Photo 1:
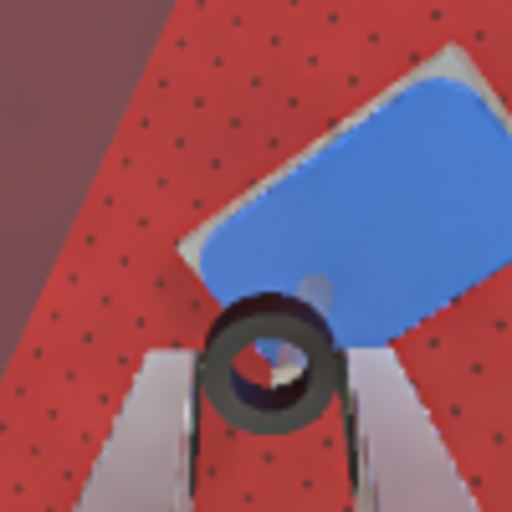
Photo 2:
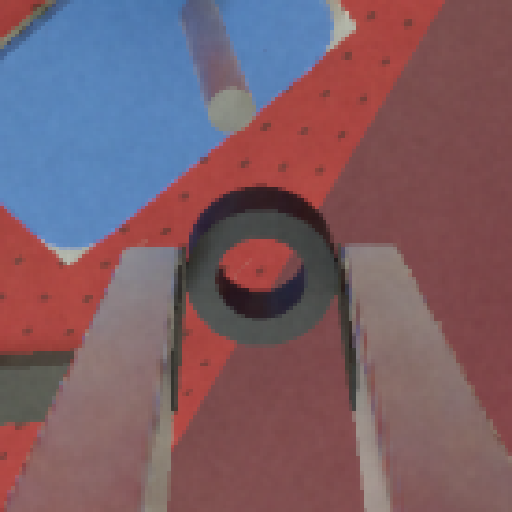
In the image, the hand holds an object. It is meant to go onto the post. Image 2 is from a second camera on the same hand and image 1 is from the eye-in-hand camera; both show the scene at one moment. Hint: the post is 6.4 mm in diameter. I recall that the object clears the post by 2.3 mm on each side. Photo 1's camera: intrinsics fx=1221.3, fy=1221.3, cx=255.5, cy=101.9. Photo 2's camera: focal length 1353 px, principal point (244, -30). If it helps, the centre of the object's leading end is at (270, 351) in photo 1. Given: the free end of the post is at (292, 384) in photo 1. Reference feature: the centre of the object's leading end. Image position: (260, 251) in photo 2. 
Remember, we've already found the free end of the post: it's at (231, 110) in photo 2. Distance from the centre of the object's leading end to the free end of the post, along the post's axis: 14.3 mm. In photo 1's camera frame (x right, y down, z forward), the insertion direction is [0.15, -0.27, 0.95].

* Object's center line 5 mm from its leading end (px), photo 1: (270, 369)
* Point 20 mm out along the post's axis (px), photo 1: (275, 455)
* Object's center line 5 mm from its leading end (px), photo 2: (260, 271)
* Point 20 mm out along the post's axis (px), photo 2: (255, 181)
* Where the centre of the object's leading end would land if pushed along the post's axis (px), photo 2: (243, 196)
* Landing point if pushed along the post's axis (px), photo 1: (283, 307)

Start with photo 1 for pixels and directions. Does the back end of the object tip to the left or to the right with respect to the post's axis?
Right

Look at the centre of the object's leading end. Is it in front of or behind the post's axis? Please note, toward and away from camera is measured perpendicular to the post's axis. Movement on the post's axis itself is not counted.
In front

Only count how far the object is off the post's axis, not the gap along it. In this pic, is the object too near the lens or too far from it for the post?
Too near

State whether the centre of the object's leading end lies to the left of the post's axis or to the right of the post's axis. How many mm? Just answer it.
4.5 mm left

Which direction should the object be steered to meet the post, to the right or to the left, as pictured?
It should be steered to the right.
